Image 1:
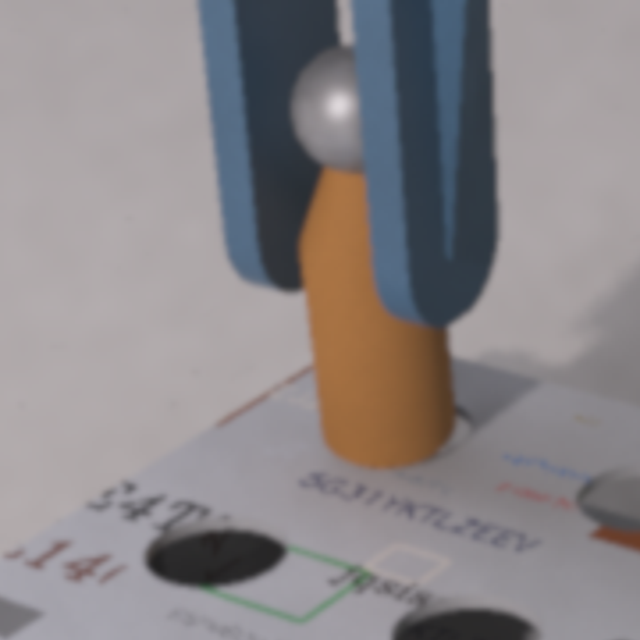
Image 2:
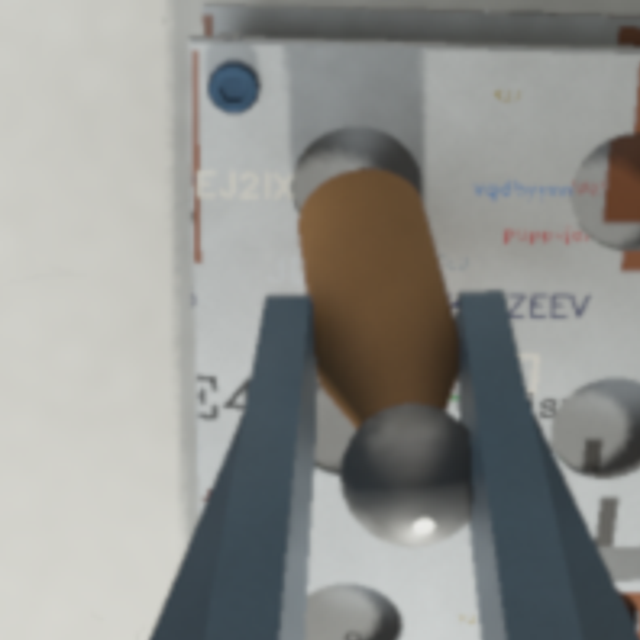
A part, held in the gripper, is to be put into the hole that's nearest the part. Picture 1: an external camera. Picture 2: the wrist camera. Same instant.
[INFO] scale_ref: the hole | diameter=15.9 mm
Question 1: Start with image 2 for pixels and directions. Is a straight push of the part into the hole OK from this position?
No. Swing the part's tail end 7° left and 10° closer to the camera, pivoting on its leading end. Move the part 0.7 mm left and 3.7 mm closer to the camera. Then guide it straight in.
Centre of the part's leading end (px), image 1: [389, 427]
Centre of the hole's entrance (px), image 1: [404, 426]
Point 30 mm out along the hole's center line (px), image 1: [387, 191]
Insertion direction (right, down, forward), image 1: [0.05, 0.91, 0.40]
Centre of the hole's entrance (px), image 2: [356, 187]
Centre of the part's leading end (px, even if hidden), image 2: [361, 221]
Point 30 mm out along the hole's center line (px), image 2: [354, 296]
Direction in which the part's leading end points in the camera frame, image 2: [-0.13, -0.44, 0.89]
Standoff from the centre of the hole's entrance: 1.7 mm
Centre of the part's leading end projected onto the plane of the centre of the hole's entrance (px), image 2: [361, 216]
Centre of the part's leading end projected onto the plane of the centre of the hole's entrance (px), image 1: [390, 441]
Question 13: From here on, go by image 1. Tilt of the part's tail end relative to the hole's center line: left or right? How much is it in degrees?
1° left
